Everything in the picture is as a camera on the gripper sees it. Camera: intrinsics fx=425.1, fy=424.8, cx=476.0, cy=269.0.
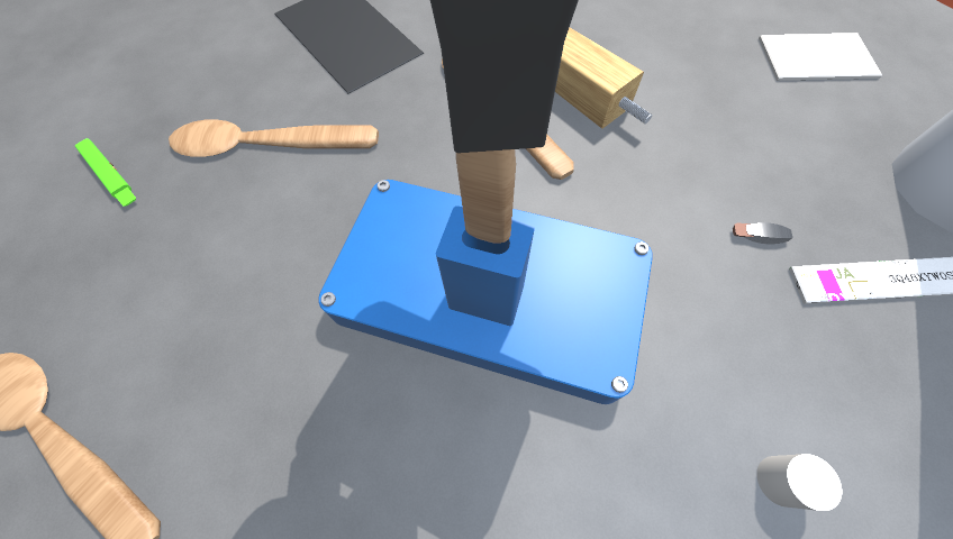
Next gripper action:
Swing the held spoon handle's rear end 3° away from the viewer, pivoting on its leading end. Shift the held spoon handle 0.0008 m to the left and 0.0016 m toward the viewer. Then slide it straight in.
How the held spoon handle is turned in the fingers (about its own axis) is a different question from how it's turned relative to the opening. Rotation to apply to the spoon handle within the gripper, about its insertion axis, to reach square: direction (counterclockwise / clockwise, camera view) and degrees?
counterclockwise, 21°
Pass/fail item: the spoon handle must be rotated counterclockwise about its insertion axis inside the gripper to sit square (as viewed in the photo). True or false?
True
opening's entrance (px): (485, 240)
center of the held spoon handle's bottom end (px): (488, 235)
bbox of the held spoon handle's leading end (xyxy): [474, 228, 501, 243]
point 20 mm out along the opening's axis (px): (485, 205)
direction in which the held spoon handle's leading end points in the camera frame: [0.04, 0.38, 0.92]
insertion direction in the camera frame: [0.03, 0.43, 0.90]
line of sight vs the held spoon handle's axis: 27°
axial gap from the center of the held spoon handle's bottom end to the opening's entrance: 0.0003 m
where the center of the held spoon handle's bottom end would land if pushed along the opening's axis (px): (488, 236)
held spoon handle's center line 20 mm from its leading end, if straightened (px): (487, 199)
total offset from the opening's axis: 0.0017 m
